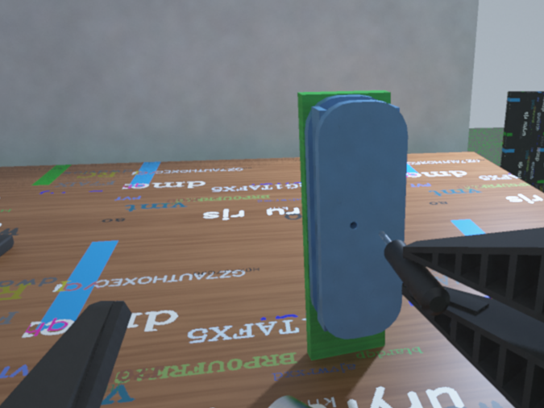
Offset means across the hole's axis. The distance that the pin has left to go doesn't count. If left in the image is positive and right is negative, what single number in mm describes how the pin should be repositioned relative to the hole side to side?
+8 mm
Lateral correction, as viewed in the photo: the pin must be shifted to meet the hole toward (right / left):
Left
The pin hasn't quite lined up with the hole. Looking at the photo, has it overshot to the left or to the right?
It has overshot to the right.
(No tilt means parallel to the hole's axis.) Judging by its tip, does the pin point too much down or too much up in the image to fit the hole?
down
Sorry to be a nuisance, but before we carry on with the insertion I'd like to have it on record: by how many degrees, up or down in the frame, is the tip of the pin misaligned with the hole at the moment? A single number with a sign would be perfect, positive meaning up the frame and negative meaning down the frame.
-2°
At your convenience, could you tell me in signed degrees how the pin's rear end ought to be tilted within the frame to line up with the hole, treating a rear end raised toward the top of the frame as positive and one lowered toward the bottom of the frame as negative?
-2°
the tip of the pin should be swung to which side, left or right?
left
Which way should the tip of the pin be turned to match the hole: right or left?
Left
